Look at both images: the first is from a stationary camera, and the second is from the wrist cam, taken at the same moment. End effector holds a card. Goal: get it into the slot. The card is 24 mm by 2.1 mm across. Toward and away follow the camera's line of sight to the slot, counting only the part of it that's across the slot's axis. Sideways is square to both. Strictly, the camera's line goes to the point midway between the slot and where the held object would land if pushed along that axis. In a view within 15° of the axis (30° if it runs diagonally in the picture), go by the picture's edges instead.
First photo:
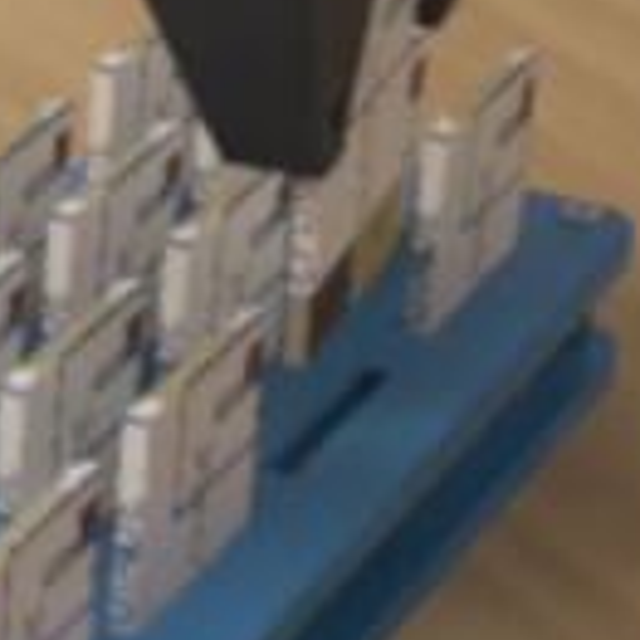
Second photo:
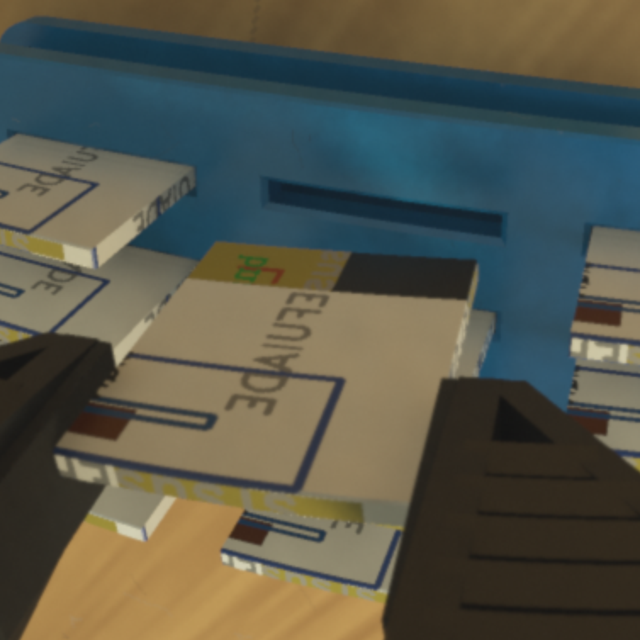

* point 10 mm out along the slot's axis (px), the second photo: [347, 256]
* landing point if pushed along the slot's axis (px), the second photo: [379, 211]
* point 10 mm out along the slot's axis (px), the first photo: [339, 313]
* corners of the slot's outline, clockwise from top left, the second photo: [265, 182], [501, 217], [499, 240], [266, 204]
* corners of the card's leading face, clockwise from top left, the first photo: [373, 240], [395, 244], [306, 369], [283, 365]
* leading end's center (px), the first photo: [340, 303]
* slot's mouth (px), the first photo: [329, 414]
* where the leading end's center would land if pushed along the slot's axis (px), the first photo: [329, 414]
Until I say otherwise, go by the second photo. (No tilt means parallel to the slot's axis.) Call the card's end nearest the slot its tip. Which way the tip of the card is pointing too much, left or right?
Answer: It points too much to the left.
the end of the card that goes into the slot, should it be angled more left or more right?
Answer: right
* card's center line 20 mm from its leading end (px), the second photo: [278, 387]
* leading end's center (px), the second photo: [343, 261]
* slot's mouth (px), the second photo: [379, 211]
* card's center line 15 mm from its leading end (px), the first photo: [352, 151]
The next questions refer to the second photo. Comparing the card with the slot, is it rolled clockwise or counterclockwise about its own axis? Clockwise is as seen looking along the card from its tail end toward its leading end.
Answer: counterclockwise
